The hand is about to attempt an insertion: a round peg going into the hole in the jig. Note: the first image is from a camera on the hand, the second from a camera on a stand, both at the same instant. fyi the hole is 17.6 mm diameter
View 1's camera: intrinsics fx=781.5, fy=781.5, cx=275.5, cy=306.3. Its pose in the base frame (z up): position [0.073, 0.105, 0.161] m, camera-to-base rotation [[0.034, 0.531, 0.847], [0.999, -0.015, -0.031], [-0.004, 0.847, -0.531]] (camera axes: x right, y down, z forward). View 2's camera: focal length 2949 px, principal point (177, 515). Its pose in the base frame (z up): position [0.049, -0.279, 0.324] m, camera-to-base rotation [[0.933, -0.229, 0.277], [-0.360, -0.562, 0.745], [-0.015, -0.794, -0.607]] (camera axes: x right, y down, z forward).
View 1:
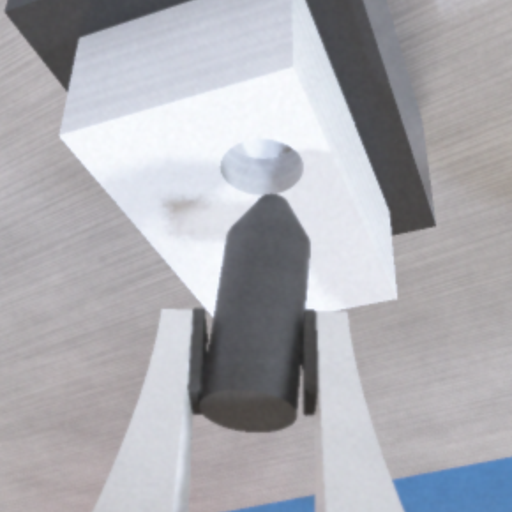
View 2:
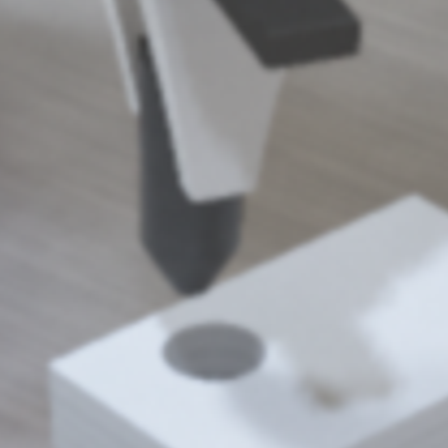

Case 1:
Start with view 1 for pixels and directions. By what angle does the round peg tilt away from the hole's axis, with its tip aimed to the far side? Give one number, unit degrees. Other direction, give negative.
+1

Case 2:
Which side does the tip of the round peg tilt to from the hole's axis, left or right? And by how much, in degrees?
right, 5 degrees

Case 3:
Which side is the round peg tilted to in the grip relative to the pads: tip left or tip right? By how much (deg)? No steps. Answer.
right, 5 degrees

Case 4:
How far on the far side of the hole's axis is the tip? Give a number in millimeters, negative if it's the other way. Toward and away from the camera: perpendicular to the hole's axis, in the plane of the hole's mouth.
-3.1
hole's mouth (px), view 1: (261, 168)
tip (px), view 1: (273, 204)
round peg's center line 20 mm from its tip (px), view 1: (263, 287)
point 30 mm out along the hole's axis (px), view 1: (259, 287)
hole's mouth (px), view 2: (214, 351)
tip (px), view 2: (190, 285)
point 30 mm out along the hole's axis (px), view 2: (212, 197)
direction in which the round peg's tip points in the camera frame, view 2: [0.00, 0.74, 0.67]
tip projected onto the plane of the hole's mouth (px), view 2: (191, 347)
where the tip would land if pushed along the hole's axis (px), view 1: (273, 158)

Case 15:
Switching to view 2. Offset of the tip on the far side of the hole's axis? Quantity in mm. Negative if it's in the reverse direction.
+1.3

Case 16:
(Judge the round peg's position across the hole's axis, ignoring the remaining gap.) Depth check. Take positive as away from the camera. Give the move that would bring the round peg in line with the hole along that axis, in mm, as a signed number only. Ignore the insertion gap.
-1.3

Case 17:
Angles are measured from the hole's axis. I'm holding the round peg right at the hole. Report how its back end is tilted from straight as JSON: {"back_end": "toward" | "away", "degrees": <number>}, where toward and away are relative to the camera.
{"back_end": "toward", "degrees": 5}

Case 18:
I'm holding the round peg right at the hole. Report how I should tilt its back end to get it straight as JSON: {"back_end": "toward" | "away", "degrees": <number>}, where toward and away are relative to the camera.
{"back_end": "away", "degrees": 5}
